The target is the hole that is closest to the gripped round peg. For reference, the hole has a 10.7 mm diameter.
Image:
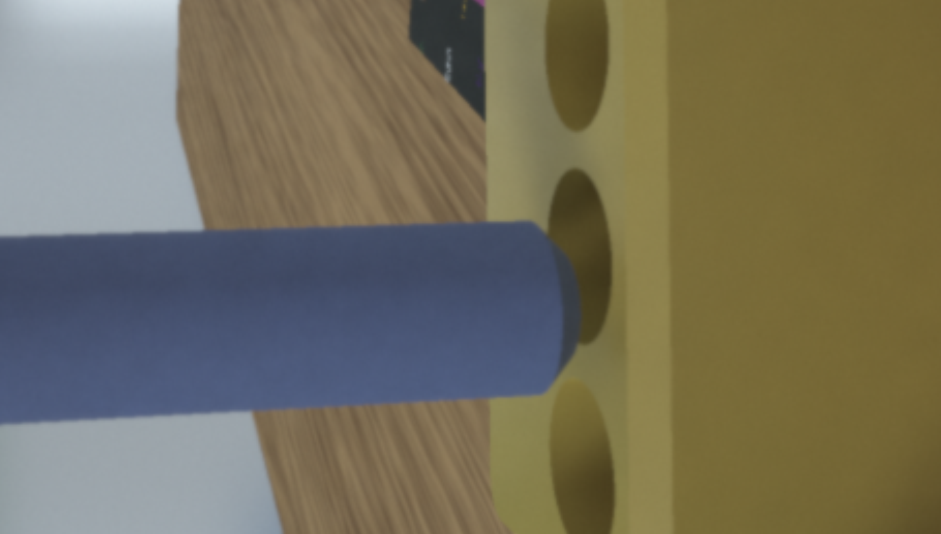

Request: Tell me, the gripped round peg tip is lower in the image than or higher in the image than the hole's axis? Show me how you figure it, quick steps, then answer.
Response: Tip at (559, 306), hole at (577, 256)
Gap along the axis ≈ 2.0 mm
Pushed straight in, it lands at (591, 304)
Its miss has a component of 49.2 px toward the bottom of the picture
Scale that way ≈ 16.79 px/mm
Offset = 49.2 / 16.79 = 2.9 mm
Answer: lower
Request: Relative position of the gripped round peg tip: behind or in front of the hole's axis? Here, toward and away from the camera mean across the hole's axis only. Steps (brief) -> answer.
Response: Tip at (559, 306), hole at (577, 256)
Gap along the axis ≈ 2.0 mm
Pushed straight in, it lands at (591, 304)
Its miss has a component of 10.8 px toward the viewer
Scale that way ≈ 6.13 px/mm
Offset = 10.8 / 6.13 = 1.8 mm
Answer: in front
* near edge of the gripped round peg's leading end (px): (580, 306)
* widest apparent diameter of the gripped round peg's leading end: 114 px
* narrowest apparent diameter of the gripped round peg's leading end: 39 px
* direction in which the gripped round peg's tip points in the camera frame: [0.98, -0.01, 0.20]
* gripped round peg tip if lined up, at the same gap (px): (546, 257)
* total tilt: 0°
